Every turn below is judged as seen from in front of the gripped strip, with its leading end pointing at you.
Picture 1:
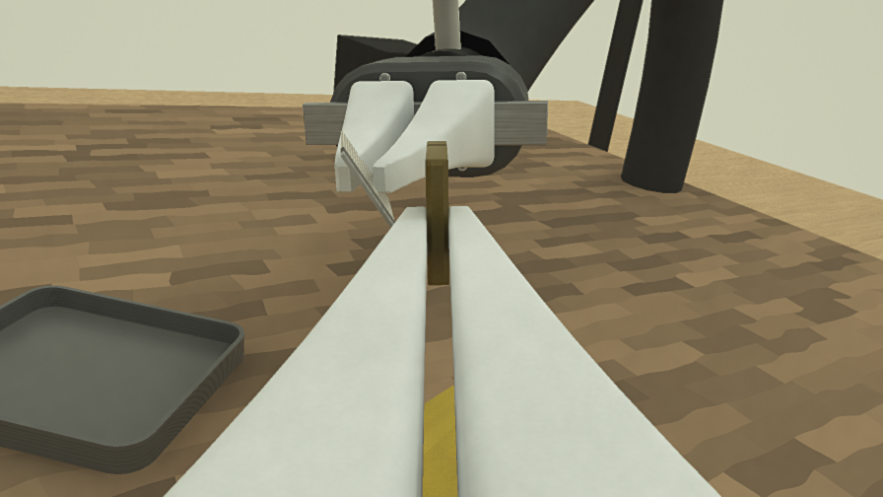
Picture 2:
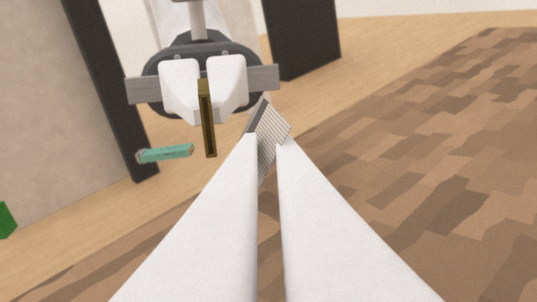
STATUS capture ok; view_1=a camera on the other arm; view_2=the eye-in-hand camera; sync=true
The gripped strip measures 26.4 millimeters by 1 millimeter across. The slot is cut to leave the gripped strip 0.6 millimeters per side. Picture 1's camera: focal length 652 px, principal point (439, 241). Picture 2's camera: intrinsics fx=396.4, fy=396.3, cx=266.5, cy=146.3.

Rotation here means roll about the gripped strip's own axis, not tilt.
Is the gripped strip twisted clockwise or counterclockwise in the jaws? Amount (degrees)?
counterclockwise, 30.0°
